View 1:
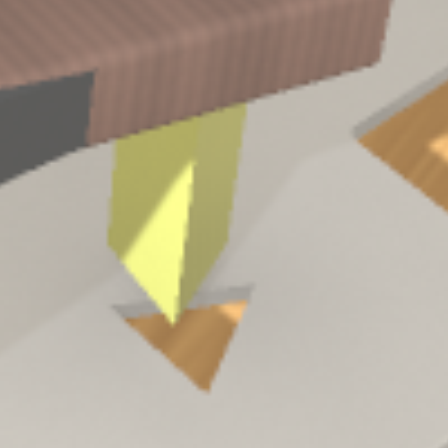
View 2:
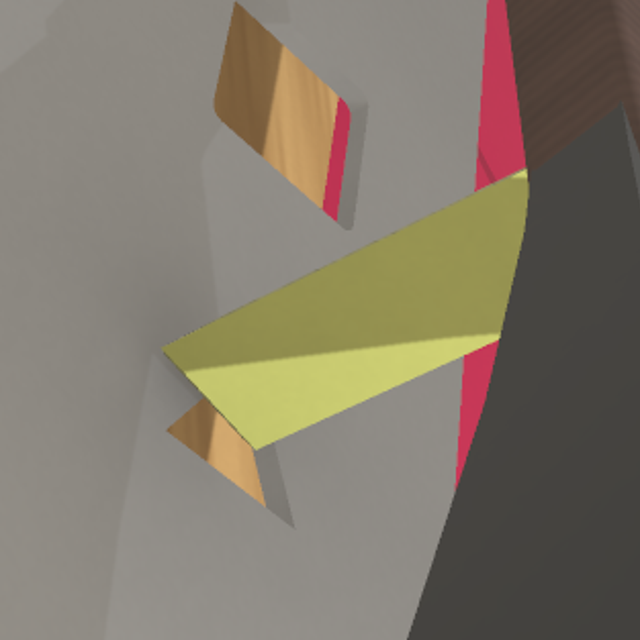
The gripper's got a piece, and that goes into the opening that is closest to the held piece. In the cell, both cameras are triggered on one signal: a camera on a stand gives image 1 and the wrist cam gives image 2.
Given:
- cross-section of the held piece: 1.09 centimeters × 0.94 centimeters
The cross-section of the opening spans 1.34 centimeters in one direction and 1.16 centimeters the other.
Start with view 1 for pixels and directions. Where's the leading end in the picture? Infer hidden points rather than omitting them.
(169, 274)
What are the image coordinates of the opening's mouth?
(190, 327)
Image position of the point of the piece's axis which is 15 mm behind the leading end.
(182, 161)
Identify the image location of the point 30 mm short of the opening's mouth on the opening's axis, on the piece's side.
(184, 83)
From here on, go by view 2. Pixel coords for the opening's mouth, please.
(239, 437)
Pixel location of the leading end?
(210, 372)
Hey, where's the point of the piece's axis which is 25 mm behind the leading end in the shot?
(507, 230)
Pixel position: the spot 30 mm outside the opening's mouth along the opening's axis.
(578, 269)
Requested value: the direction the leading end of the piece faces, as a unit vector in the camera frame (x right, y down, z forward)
[-0.82, 0.44, 0.38]
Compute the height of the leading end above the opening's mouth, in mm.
1.5 mm
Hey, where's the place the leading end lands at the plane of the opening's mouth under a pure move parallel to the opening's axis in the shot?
(195, 380)
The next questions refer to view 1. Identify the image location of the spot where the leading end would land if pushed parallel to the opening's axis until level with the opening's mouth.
(169, 285)
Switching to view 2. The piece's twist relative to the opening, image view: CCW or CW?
CW
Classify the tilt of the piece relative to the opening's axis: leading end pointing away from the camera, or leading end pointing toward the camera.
Toward
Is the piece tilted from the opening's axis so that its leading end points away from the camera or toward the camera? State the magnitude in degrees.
Toward, 6°
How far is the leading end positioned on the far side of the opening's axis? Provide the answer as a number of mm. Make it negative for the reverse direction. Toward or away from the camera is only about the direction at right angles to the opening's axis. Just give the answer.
-1.7
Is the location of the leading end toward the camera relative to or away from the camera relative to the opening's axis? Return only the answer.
Toward
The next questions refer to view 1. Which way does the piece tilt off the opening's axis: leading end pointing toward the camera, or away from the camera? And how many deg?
Away, 1°
